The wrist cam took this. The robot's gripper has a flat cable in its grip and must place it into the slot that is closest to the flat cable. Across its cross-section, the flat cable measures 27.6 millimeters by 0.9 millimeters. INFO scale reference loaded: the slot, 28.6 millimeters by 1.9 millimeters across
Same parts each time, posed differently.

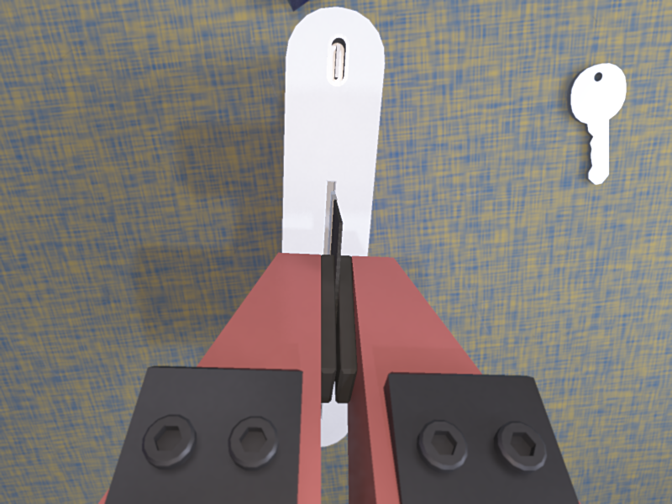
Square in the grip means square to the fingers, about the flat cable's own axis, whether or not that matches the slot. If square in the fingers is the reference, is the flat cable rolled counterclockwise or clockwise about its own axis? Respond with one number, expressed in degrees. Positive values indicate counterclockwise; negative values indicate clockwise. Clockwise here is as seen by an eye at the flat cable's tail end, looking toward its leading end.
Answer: 0

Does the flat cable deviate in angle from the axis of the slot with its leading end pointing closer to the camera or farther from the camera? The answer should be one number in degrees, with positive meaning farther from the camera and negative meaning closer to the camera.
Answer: 0

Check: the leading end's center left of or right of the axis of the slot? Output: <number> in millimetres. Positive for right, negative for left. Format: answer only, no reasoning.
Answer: 0

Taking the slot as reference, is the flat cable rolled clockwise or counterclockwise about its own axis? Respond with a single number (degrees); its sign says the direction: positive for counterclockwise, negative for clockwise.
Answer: 0

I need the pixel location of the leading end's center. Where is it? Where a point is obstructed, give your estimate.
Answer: (329, 251)

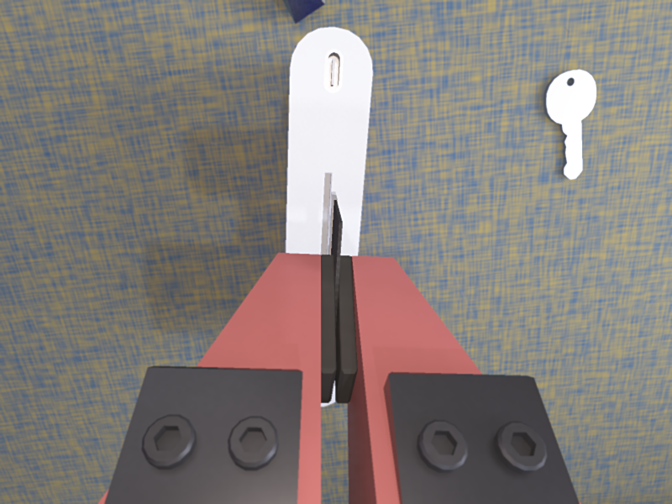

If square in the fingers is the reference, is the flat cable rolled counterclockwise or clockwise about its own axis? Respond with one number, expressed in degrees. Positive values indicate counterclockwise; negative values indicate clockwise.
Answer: 0

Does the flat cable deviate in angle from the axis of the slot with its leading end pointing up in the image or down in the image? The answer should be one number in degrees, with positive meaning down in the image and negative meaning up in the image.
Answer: 0

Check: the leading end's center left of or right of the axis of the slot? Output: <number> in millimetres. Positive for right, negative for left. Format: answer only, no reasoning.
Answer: 0

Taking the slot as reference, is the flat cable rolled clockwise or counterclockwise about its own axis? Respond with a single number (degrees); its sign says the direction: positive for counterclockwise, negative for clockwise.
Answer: 0

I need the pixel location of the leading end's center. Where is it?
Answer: (329, 252)

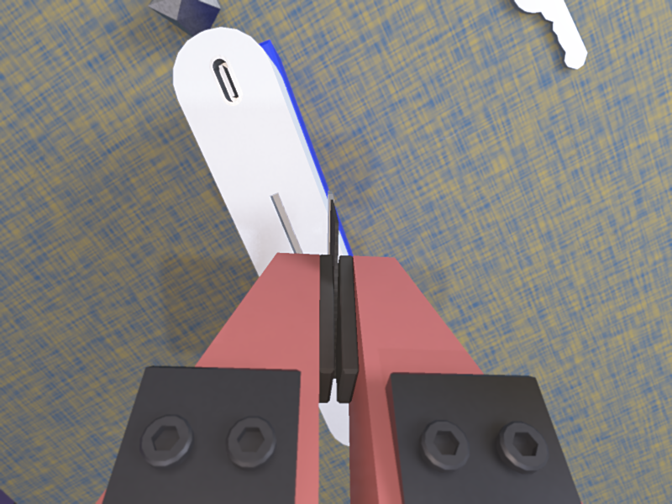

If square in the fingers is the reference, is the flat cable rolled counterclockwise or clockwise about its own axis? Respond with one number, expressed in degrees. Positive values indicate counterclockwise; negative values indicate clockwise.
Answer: 2

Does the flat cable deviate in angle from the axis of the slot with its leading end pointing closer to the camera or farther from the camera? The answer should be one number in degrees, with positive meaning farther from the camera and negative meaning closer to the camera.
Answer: 0

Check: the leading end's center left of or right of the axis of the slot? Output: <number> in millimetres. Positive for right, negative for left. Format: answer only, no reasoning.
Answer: 8

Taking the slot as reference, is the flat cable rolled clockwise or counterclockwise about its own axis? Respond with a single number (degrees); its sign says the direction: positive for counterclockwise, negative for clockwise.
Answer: -21

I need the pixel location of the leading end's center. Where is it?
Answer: (329, 251)

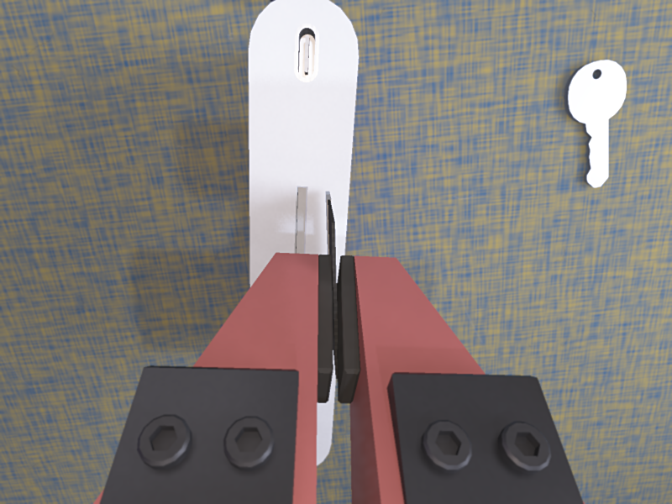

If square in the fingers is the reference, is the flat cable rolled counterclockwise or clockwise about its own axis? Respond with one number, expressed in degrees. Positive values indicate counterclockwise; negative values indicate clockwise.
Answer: 5

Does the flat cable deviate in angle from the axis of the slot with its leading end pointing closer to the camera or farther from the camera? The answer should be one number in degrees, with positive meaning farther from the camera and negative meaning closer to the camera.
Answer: 0

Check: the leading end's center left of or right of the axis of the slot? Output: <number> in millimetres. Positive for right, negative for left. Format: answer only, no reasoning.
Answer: 7

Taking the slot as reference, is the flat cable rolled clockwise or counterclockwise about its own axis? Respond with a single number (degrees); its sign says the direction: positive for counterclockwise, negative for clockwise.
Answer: 5

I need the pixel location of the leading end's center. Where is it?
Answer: (329, 251)

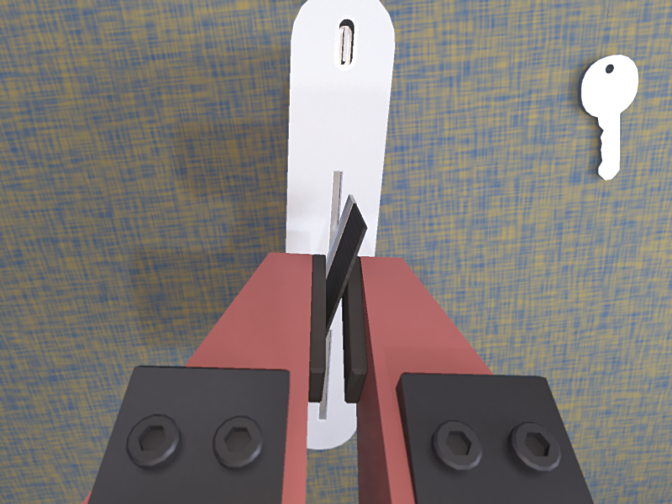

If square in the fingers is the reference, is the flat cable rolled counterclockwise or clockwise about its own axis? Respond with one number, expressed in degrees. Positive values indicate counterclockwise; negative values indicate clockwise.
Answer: -16

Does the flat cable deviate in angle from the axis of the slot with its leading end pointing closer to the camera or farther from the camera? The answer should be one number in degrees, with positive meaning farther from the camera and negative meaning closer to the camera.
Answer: 0

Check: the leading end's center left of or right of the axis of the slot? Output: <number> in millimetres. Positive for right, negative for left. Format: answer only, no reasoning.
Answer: -1

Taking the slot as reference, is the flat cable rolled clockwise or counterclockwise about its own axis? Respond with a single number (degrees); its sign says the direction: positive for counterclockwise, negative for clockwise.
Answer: -15

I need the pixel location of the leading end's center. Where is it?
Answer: (330, 251)

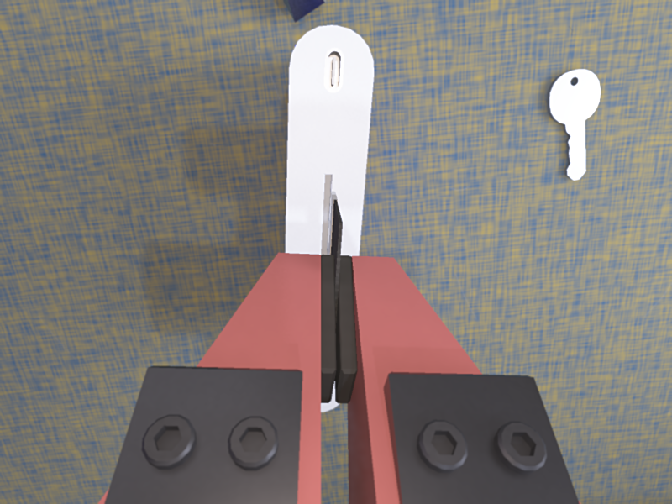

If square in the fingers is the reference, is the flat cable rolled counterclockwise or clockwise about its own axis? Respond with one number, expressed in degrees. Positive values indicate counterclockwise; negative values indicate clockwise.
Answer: 0

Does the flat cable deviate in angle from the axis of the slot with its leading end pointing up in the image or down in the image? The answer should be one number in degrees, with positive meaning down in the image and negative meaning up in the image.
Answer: 0

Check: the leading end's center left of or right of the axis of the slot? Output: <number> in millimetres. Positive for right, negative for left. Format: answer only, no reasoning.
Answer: 0

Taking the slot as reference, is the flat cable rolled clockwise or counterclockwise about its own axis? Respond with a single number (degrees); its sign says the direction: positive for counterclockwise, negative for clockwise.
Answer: 0

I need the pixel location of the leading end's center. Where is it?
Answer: (329, 251)

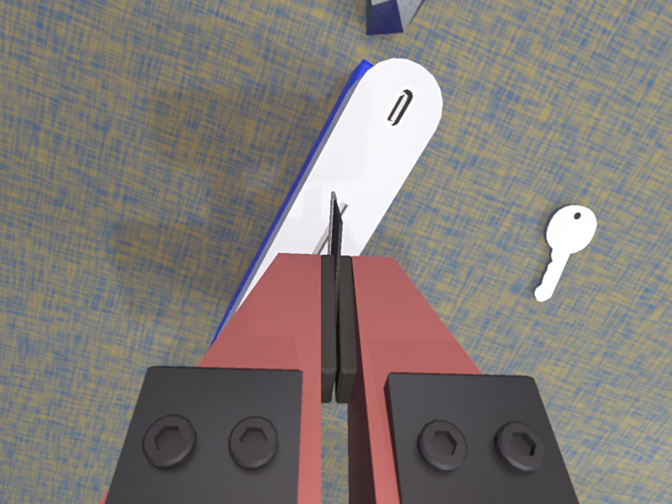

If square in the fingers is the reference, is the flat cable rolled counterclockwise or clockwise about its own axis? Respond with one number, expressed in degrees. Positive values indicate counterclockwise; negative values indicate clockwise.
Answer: 0

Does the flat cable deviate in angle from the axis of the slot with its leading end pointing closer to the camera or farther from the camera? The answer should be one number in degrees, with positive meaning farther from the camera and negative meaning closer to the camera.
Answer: 0

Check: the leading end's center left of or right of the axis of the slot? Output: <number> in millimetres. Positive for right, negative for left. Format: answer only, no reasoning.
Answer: 3

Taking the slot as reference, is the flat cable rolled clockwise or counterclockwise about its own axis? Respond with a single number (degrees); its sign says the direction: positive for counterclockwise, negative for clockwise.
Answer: 26

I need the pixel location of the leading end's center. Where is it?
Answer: (329, 251)

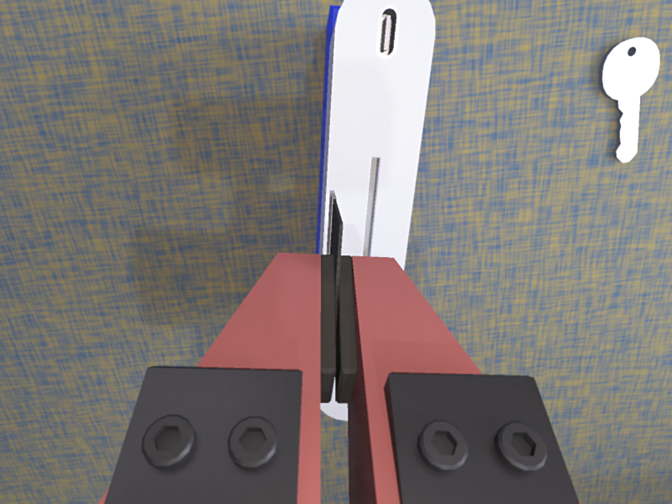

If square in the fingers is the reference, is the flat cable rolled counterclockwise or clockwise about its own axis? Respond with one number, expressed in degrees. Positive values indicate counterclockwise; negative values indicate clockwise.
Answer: 0

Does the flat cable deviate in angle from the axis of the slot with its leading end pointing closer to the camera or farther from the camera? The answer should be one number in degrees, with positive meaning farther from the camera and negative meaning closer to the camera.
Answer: 2

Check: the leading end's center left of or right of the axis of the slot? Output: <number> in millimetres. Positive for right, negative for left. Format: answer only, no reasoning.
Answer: -12

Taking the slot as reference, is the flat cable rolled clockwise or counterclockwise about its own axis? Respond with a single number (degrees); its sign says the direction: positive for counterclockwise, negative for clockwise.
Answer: 0

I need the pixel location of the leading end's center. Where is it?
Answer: (328, 250)
